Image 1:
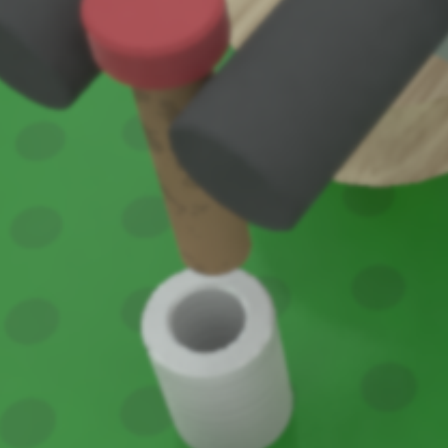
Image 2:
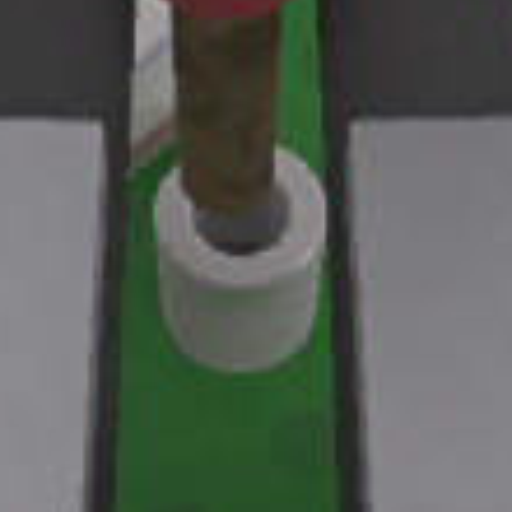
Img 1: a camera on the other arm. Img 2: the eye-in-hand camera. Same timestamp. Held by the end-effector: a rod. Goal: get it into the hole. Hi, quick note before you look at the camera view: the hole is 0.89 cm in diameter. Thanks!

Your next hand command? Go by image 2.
Move the rod 1.2 mm right and 2.7 mm away from the camera. Then guide it straight in.
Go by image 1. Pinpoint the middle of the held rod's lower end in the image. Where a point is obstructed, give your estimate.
(217, 252)
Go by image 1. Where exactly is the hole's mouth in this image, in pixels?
(207, 318)
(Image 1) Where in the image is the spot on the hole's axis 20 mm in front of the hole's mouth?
(179, 217)
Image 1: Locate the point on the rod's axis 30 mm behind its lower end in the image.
(170, 67)
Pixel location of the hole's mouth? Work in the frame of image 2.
(240, 210)
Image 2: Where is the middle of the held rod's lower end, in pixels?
(226, 179)
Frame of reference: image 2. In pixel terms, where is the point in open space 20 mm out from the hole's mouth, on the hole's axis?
(242, 98)
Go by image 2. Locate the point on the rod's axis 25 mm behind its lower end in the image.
(226, 16)
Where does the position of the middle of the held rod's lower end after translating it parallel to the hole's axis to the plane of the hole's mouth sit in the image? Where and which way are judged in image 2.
(226, 237)
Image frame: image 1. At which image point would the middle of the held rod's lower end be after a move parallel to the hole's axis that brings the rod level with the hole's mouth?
(230, 306)
